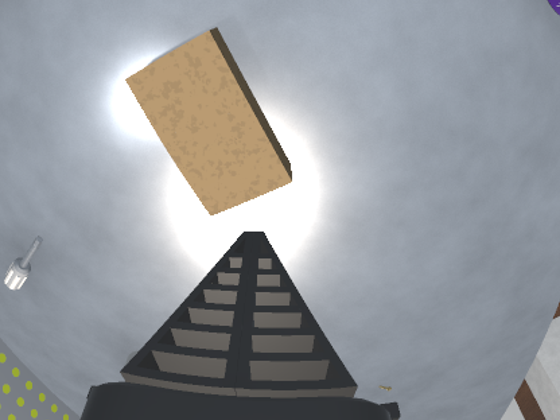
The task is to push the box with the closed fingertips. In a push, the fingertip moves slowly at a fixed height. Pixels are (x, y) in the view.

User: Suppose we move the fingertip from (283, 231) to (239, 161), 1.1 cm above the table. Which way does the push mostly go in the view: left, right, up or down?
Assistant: up

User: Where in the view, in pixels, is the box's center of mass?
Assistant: (212, 125)

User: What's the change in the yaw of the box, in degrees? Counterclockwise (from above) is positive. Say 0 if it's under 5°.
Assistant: 0
